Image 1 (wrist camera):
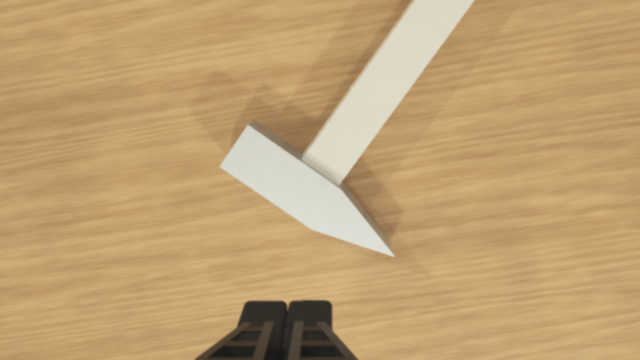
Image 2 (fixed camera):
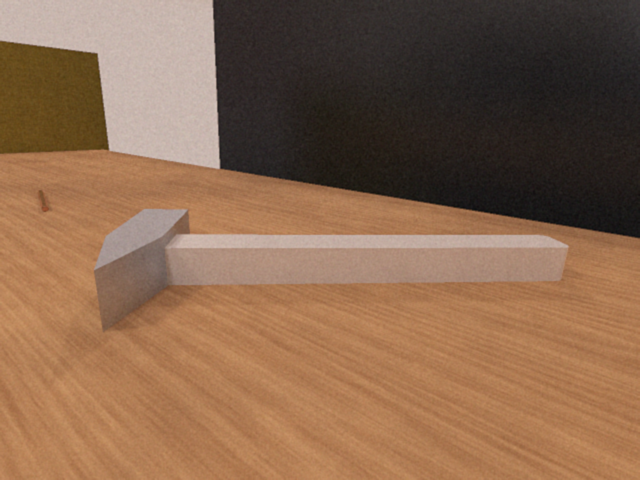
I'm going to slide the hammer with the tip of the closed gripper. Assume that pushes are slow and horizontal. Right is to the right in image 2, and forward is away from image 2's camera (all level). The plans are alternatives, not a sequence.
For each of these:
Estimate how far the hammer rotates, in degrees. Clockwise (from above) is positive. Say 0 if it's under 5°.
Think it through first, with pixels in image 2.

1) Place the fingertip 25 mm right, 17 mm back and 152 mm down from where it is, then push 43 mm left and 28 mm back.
Center of mass: (176, 251)
Path: (196, 250) to (60, 271)
Looking along the push, its line passes 25 mm left of the center of mass.
Pushing on the left turns it clockwise.
Answer: 26

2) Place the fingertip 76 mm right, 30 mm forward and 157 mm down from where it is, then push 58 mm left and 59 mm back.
Center of mass: (176, 251)
Path: (312, 235) to (172, 271)
Looking along the push, its line passes 28 mm left of the center of mass.
Pushing on the left turns it clockwise.
Answer: 59

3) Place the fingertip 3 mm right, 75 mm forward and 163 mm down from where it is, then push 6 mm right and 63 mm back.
Center of mass: (176, 251)
Path: (205, 220) to (184, 251)
Looking along the push, its line passes 2 mm left of the center of mass.
That leaves almost no lever to turn it.
Answer: 0
